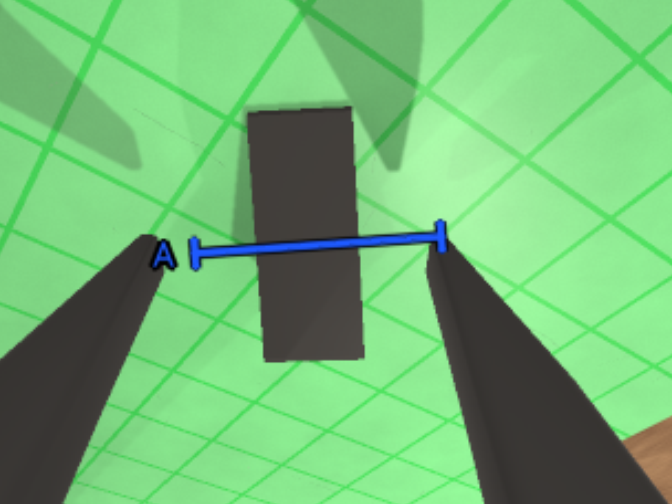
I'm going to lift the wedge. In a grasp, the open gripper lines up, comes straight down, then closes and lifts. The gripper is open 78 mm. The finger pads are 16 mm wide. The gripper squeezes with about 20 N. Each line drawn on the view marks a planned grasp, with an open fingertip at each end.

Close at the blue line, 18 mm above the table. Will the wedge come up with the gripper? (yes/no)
yes
